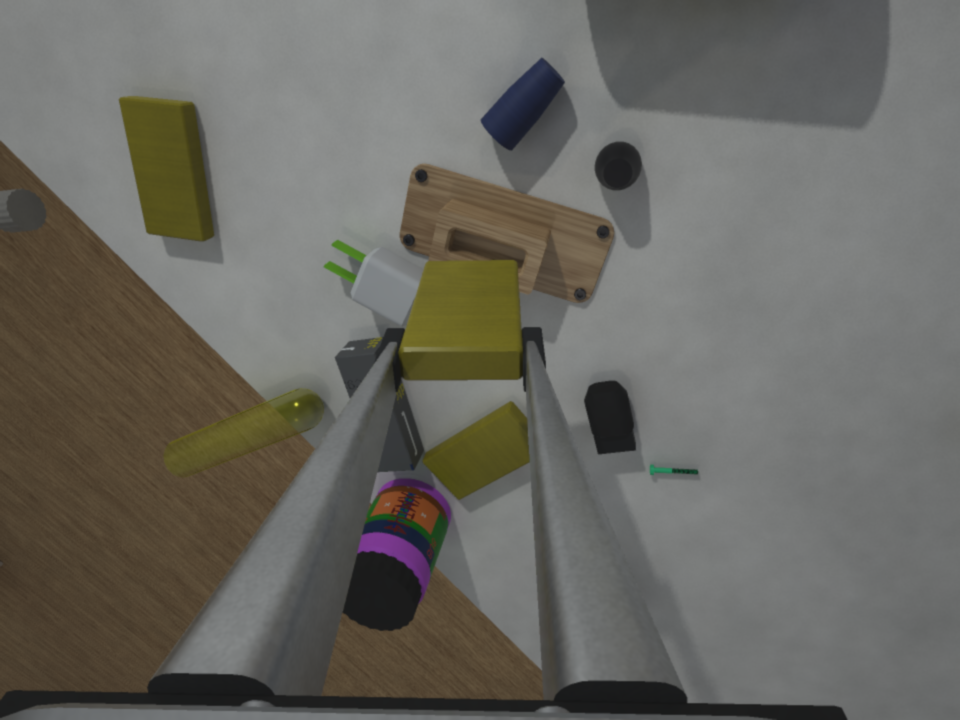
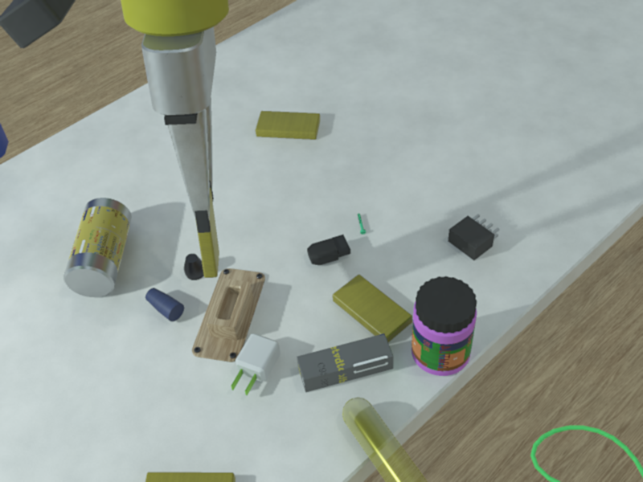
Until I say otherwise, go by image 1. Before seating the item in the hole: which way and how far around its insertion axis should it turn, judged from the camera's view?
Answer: clockwise 15°

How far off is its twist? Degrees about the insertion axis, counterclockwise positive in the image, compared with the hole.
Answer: +15

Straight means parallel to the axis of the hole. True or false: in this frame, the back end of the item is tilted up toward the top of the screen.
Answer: False

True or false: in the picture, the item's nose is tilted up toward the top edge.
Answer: True

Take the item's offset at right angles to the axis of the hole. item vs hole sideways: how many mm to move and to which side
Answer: 3.9 mm, left

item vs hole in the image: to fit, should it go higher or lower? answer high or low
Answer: low

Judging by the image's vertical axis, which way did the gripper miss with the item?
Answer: Up

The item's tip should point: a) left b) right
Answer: b
